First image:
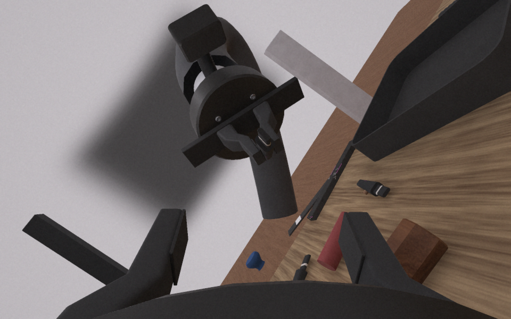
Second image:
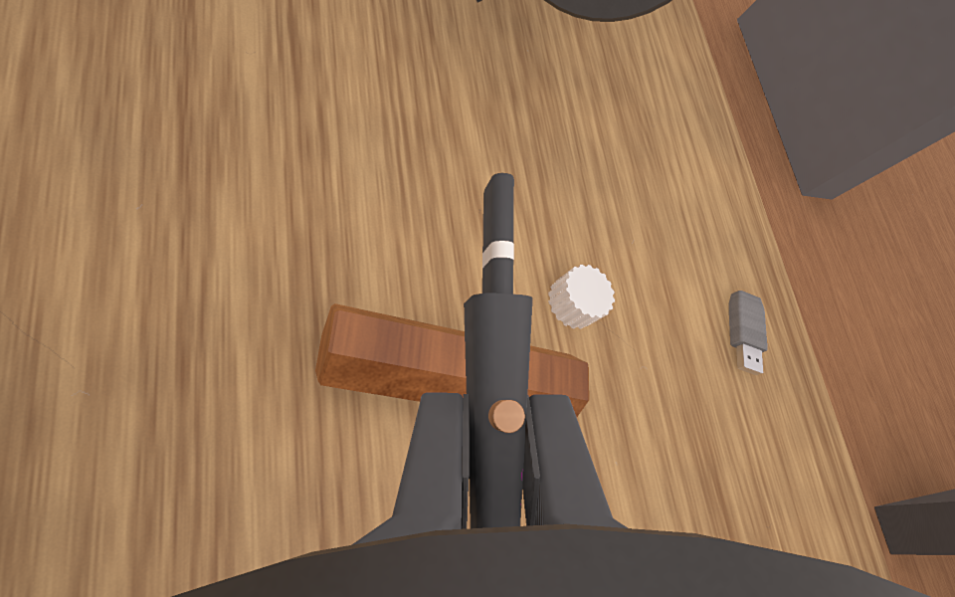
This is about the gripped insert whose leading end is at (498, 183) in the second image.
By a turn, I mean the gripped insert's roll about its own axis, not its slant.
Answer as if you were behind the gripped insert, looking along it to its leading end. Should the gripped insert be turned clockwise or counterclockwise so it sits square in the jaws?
Counterclockwise
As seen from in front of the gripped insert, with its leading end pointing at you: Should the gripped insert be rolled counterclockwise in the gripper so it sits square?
No
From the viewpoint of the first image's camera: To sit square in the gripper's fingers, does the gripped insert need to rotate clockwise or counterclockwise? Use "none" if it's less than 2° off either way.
Clockwise
